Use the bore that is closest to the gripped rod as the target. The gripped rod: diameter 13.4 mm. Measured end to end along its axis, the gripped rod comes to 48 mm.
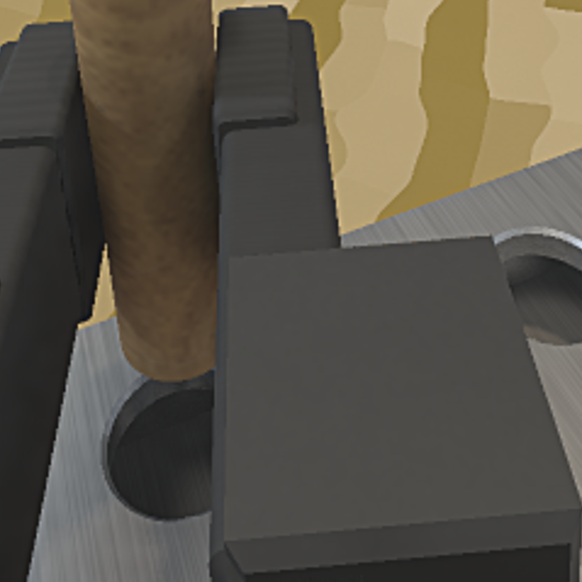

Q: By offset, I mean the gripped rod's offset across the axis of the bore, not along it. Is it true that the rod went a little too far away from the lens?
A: Yes
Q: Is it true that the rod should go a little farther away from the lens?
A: No
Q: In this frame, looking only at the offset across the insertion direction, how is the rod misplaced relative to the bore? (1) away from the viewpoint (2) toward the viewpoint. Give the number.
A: 1
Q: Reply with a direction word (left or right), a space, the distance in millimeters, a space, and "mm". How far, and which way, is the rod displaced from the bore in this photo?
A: right 1.3 mm
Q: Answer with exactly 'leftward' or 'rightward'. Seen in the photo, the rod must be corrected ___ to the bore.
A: leftward
